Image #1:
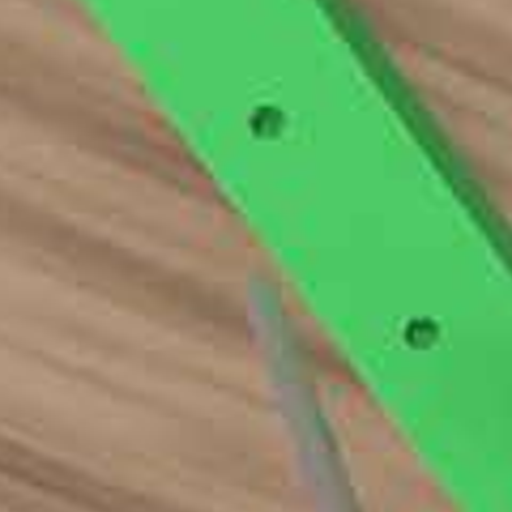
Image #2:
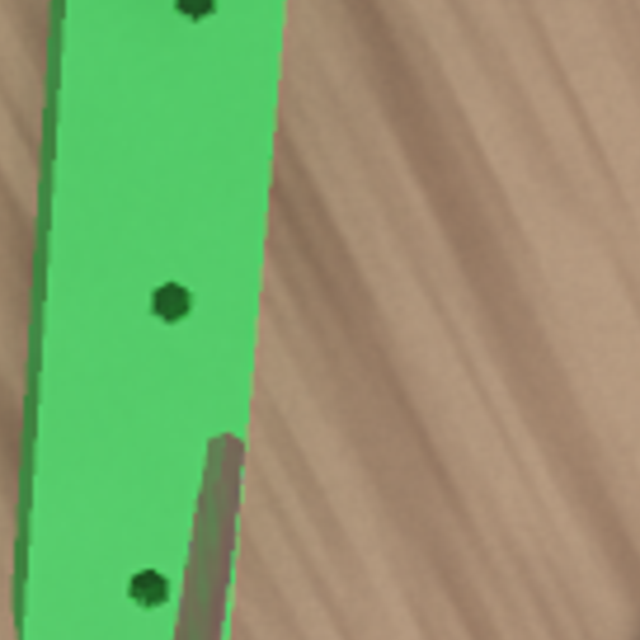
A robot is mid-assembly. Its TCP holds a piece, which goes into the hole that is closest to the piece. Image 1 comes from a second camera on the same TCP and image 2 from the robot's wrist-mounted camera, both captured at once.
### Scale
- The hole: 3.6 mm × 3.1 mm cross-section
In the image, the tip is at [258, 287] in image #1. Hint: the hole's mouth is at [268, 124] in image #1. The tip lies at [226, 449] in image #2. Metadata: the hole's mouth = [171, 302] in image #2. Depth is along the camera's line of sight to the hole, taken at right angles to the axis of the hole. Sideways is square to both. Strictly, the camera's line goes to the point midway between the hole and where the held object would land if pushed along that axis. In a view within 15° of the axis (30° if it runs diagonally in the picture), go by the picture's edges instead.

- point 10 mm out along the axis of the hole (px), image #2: [186, 344]
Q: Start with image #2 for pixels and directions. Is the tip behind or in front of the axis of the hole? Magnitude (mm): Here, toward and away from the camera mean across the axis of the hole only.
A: in front, 0.8 mm
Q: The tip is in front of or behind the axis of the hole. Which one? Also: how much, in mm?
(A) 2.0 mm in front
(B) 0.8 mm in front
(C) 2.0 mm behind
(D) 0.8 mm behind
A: B
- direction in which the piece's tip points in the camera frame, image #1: [-0.16, -0.20, 0.97]
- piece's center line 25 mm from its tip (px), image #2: [205, 589]
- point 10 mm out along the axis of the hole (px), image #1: [263, 166]
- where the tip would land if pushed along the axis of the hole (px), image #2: [170, 293]
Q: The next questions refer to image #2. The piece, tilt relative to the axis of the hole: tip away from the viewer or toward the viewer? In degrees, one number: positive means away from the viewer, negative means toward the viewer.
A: 4.5
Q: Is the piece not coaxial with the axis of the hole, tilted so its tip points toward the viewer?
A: no
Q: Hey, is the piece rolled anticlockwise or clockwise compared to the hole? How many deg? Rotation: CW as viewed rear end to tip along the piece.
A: Can't tell exactly from this view: probably between 4.0° clockwise and 27.0° anticlockwise. I'd look again from closer, or from another side.
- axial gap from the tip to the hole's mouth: 33.8 mm
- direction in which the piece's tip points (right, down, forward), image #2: [0.19, -0.29, 0.94]
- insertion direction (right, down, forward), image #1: [0.00, -0.30, 0.95]
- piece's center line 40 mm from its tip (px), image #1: [326, 482]
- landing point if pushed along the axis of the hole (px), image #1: [274, 129]
